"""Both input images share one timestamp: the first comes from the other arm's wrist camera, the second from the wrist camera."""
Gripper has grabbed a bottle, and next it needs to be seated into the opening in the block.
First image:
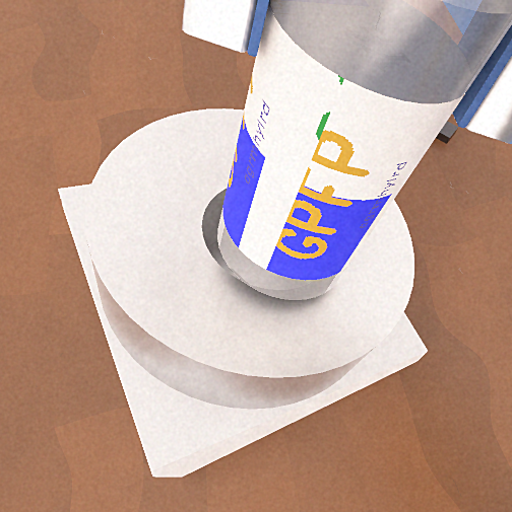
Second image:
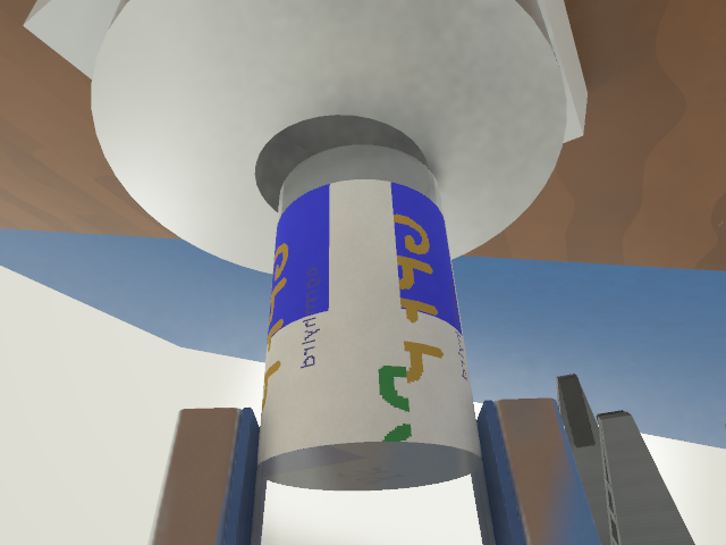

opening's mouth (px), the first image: (270, 232)
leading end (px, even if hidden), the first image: (282, 247)
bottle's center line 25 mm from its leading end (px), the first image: (304, 195)
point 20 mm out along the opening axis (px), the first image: (284, 192)
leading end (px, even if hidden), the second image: (360, 200)
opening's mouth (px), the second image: (342, 182)
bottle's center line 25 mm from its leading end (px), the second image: (362, 275)
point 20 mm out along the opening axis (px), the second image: (341, 244)
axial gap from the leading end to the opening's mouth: 1.1 mm
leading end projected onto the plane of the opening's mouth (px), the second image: (360, 197)
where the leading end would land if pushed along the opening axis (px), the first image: (281, 249)
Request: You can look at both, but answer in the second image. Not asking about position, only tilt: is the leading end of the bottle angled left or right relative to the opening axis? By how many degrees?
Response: 1° left
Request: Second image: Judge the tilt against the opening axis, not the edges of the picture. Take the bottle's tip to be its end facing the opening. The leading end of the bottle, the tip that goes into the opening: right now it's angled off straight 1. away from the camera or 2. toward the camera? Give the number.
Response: 1
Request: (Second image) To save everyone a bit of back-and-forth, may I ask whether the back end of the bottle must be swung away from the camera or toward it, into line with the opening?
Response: Away
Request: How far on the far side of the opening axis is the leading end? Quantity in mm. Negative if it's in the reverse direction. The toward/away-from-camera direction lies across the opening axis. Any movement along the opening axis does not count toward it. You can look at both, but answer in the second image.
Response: 6.1
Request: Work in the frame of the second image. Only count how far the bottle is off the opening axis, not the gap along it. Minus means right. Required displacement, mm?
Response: 4.8 mm
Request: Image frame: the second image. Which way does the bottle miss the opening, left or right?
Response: right
